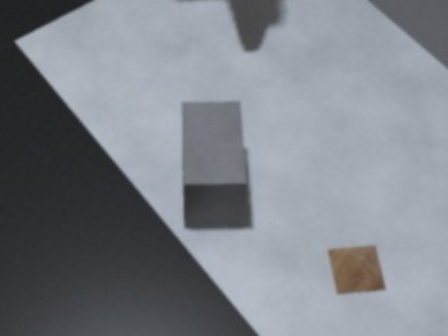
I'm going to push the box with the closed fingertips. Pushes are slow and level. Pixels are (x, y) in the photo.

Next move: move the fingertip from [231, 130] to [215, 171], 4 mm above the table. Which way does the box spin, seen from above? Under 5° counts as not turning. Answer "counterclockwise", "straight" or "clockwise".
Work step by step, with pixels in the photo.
In the photo, it goes mostly down.
The center of mass is at [211, 166]. Projected to the push's height, it's at [210, 185].
The push's line passes through the center of mass.
Pushing down, through the center of mass, slides it with almost no turn.
Answer: straight
